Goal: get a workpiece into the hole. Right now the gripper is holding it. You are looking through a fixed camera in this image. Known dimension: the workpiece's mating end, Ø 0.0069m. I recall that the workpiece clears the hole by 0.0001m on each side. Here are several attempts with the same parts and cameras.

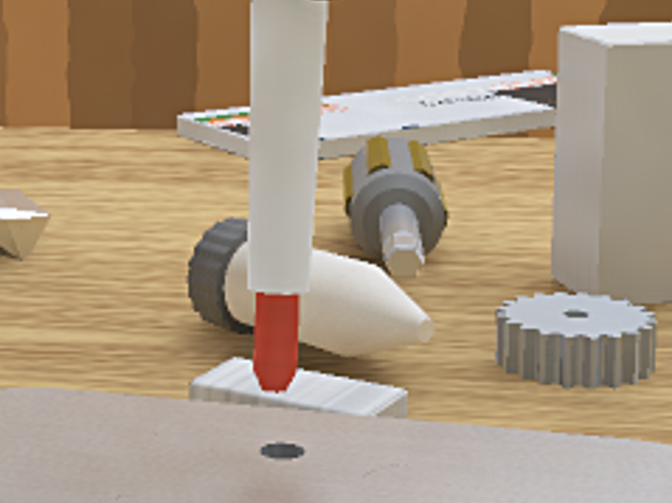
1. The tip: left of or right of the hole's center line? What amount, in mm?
1 mm left
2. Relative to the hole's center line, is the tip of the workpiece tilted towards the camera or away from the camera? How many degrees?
7.1° towards
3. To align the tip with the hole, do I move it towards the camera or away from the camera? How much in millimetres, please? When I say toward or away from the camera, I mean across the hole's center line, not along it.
2 mm towards
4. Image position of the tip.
(274, 390)
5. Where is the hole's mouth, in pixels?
(282, 451)
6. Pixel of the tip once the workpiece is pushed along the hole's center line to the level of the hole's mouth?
(273, 447)

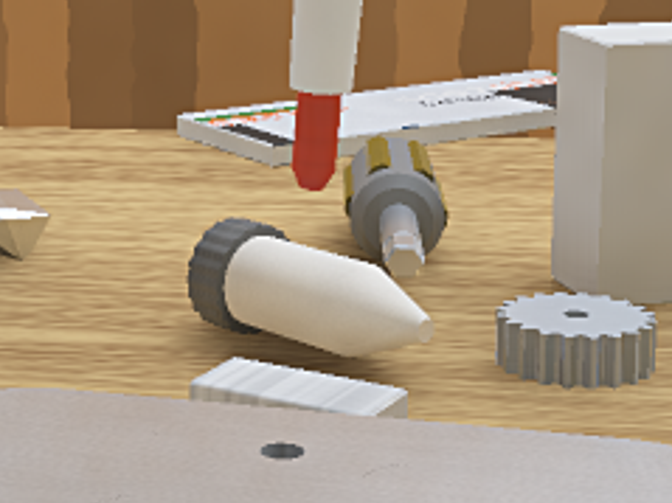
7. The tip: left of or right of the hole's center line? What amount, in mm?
4 mm right
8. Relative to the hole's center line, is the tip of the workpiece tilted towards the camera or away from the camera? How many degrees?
2.4° away
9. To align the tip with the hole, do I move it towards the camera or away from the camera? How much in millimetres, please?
6 mm towards
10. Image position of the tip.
(311, 187)
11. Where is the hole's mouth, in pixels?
(282, 451)
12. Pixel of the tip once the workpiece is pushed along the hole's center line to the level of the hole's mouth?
(309, 437)

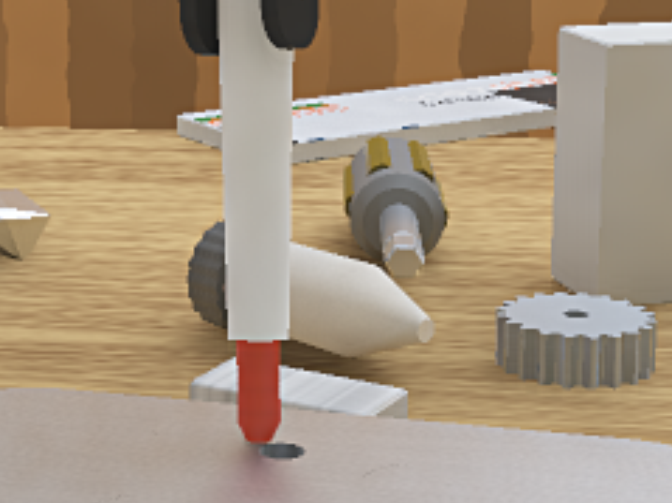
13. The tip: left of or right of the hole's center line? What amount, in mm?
4 mm left
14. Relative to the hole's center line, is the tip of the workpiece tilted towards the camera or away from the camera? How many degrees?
15.7° towards
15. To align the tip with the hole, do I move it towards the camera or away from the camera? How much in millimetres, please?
2 mm towards
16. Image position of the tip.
(259, 441)
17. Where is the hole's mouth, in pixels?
(282, 451)
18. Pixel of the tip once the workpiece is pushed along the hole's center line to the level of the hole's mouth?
(259, 445)

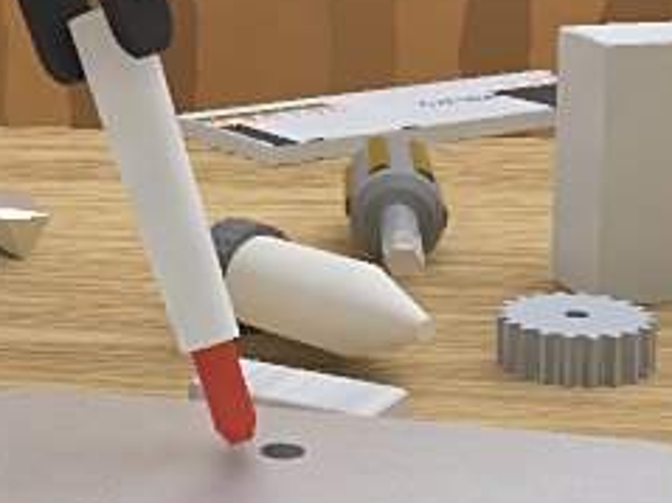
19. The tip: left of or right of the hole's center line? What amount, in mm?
6 mm left
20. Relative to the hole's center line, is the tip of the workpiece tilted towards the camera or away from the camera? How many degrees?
13.0° towards
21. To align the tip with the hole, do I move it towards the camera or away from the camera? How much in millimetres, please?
0 mm
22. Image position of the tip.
(241, 441)
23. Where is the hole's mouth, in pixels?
(282, 451)
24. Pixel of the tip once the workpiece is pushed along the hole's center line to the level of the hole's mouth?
(241, 450)

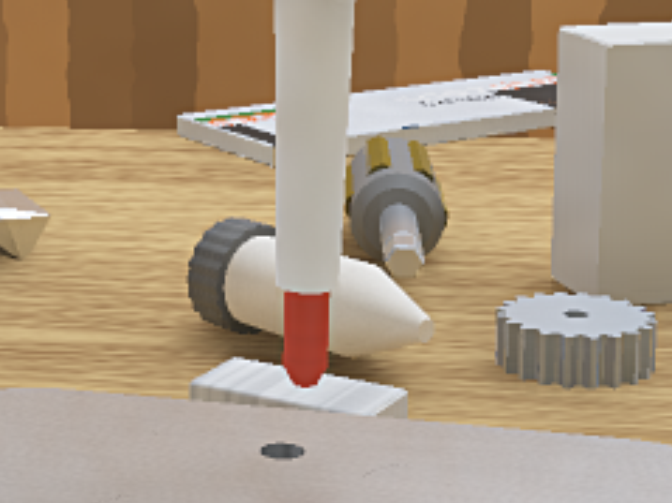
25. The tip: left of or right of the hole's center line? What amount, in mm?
3 mm right
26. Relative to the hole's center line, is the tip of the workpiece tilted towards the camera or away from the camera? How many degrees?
1.0° away
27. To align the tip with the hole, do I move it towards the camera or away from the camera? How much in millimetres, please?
2 mm away
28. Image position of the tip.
(304, 383)
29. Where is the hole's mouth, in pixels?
(282, 451)
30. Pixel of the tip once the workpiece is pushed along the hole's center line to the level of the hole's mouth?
(304, 455)

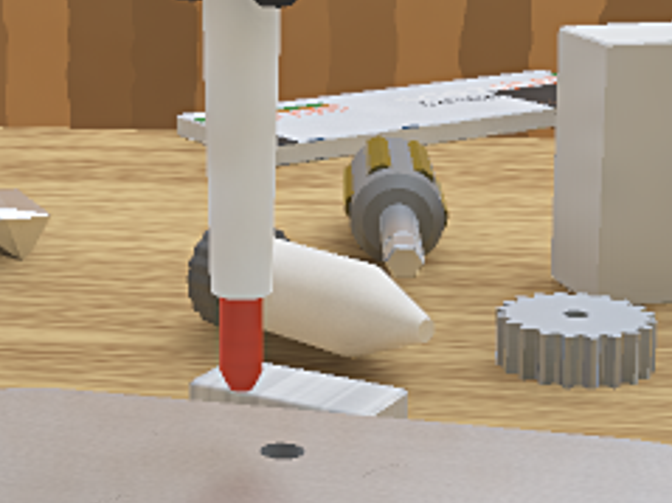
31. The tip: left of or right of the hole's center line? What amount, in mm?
7 mm left
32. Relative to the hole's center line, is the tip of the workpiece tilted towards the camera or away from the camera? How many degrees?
0.0°
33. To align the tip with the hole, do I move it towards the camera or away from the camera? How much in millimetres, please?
4 mm towards
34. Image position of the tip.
(241, 387)
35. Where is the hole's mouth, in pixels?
(282, 451)
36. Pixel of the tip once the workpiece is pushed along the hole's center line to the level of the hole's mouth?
(241, 440)

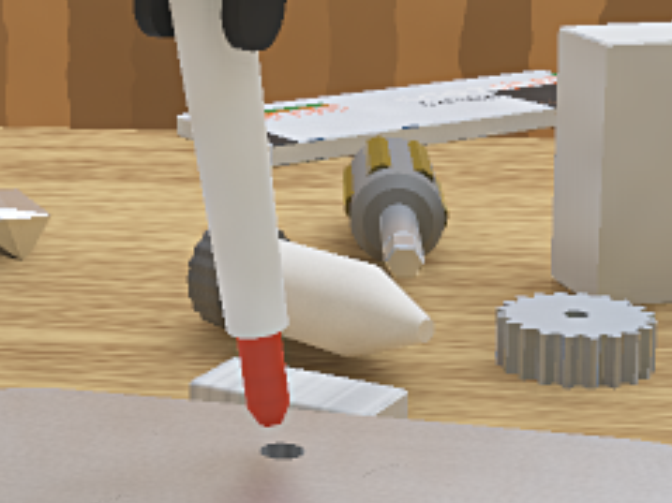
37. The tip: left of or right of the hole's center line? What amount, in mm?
2 mm left
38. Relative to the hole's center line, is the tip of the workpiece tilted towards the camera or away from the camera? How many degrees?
3.8° away
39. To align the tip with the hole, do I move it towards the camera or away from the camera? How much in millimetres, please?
0 mm
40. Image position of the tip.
(270, 421)
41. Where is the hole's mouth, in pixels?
(282, 451)
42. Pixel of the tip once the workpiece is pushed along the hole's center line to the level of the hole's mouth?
(270, 450)

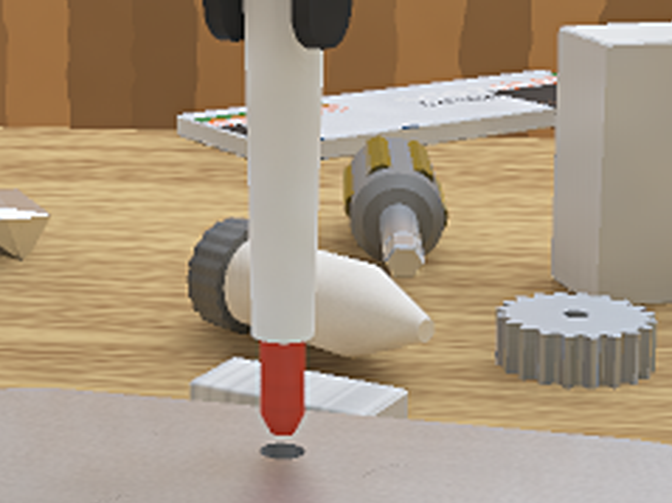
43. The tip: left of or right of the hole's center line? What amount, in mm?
0 mm
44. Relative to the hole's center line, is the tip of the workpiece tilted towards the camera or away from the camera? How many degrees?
0.0°
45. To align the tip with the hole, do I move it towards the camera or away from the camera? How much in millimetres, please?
0 mm
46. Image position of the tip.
(282, 431)
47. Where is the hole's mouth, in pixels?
(282, 451)
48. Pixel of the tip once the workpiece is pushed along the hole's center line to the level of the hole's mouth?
(282, 451)
